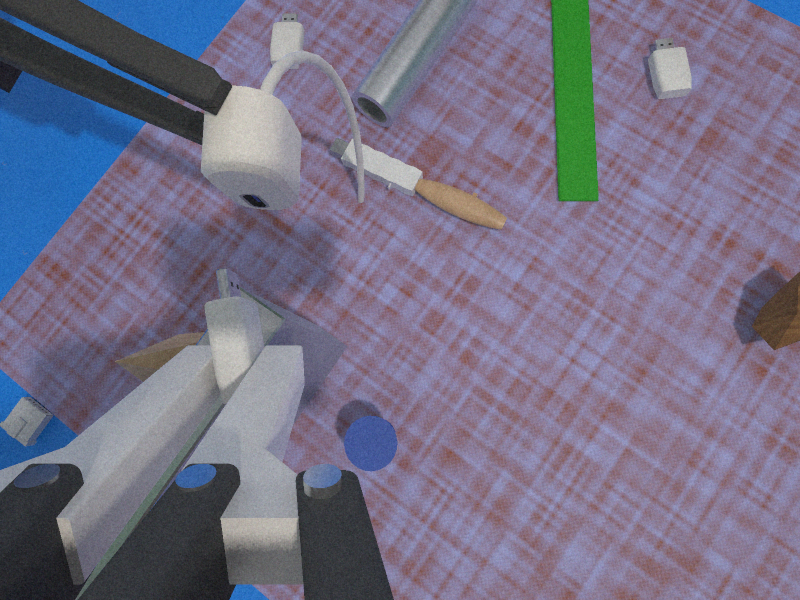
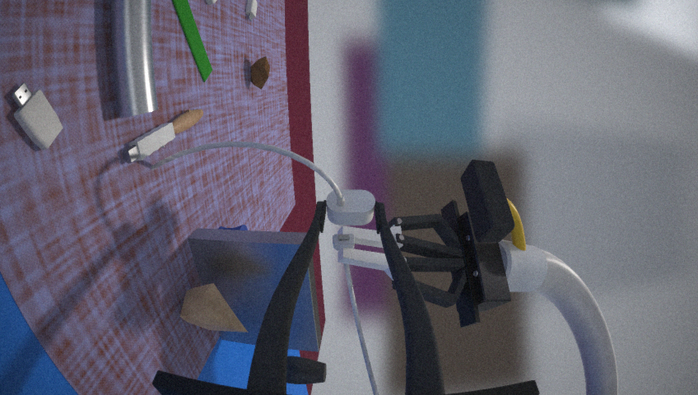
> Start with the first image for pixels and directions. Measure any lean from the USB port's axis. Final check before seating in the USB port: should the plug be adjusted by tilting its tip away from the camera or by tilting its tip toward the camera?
It should be adjusted by tilting its tip 5° toward the camera.
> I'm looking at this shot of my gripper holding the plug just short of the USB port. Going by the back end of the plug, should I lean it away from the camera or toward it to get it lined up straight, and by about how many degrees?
Away from the camera, 5°
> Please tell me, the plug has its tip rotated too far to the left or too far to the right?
Too far to the left.
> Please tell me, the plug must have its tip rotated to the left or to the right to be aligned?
To the right.
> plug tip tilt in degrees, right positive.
-12
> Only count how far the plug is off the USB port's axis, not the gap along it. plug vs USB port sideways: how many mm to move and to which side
5.1 mm, right
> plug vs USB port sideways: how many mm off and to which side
5.1 mm, left
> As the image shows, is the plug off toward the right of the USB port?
No
